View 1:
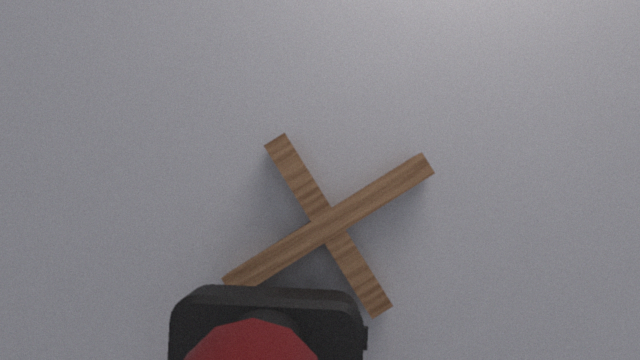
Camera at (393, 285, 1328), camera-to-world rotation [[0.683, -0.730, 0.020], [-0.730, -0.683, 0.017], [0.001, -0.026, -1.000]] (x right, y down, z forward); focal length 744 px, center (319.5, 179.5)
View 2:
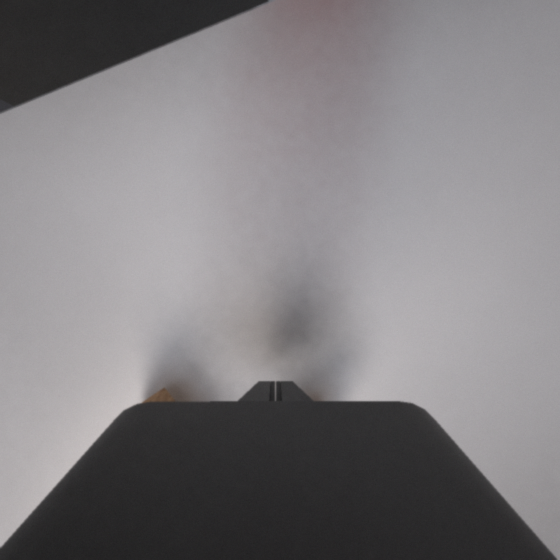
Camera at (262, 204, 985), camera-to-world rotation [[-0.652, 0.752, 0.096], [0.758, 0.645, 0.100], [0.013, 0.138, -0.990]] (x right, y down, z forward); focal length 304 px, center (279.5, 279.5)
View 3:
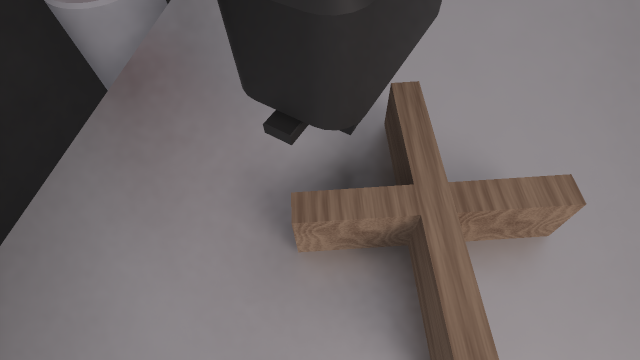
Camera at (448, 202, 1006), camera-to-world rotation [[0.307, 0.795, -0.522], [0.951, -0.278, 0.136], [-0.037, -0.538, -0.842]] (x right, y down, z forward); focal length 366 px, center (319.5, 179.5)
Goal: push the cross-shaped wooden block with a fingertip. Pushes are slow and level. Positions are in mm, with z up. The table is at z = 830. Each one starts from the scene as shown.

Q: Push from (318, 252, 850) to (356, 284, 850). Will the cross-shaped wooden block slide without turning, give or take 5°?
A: No

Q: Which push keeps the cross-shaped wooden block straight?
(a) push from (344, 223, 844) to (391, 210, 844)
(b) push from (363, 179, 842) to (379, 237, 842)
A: (b)

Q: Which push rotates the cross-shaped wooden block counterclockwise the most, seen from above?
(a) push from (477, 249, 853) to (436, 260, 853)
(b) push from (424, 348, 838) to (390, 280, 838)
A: (b)

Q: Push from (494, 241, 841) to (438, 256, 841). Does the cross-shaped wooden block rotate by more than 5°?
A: No

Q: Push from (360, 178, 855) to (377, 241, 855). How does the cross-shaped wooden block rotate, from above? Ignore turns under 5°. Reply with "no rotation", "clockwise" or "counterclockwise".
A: no rotation

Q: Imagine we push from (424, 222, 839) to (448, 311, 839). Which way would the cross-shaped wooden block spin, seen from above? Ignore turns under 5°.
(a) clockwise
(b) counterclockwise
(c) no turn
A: b

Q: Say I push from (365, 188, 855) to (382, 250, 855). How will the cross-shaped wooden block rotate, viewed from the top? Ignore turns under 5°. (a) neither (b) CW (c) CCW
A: a

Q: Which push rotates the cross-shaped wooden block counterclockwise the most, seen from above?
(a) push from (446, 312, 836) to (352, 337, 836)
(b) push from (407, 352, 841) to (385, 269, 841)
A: (a)
